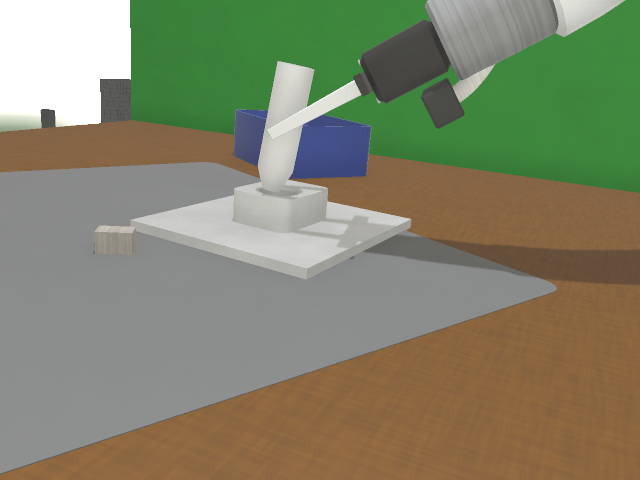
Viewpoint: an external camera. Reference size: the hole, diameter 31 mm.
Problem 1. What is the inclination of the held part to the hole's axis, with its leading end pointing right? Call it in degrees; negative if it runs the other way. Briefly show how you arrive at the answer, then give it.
Leading end at [271, 189]
50 mm back along its center line: [282, 131]
If it were straight, that would be at [274, 130]
The difference has a component of 8.5 px right
At about 1.21 px/mm, that's 8.5 / 1.21 = 7.0 mm
Its back end leans asin(7.0 / 50) = 8° that way, so its leading end points left
Answer: -8
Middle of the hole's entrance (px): [279, 191]
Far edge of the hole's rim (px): [279, 187]
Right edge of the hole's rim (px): [297, 192]
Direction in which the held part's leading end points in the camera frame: [-0.22, 0.93, 0.29]
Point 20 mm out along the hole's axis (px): [280, 168]
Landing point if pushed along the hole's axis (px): [271, 190]
